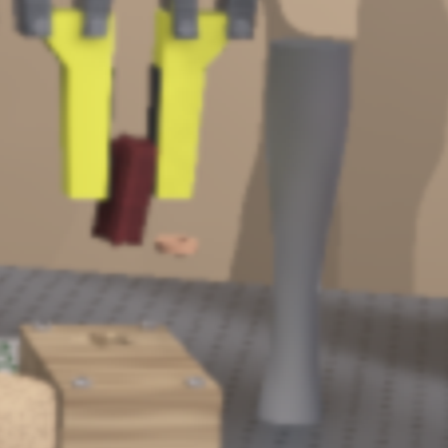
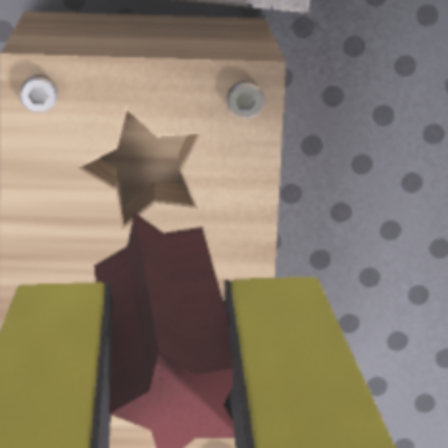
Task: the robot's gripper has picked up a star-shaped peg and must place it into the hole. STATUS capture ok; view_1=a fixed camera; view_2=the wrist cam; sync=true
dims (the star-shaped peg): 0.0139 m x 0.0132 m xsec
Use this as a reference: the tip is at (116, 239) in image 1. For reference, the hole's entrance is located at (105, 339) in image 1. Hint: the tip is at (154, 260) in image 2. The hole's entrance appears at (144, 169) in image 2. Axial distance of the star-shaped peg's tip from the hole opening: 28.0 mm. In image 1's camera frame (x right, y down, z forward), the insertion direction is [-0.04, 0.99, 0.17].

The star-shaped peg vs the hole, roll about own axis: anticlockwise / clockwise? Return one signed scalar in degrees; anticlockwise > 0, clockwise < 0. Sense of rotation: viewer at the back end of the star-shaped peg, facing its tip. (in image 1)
3
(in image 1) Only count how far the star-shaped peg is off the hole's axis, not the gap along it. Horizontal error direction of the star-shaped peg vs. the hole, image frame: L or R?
R
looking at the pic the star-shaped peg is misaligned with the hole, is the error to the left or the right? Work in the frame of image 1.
to the right
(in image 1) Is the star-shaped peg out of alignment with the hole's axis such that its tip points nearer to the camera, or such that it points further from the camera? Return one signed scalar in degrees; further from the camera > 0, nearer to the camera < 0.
7
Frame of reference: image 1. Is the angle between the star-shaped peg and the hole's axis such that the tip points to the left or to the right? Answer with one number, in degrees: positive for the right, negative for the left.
-8
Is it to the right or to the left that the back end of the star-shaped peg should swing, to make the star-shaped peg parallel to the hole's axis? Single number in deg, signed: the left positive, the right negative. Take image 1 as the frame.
8
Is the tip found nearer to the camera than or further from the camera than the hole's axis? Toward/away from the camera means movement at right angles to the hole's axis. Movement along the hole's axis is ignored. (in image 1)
nearer
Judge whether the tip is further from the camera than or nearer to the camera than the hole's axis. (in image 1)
nearer
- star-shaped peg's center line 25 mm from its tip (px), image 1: (133, 150)
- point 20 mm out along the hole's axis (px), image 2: (143, 219)
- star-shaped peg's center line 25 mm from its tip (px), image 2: (179, 392)
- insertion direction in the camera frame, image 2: [-0.01, -0.19, 0.98]
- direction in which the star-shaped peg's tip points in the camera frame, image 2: [-0.11, -0.34, 0.93]
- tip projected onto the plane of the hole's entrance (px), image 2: (154, 183)
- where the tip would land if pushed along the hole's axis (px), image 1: (112, 341)
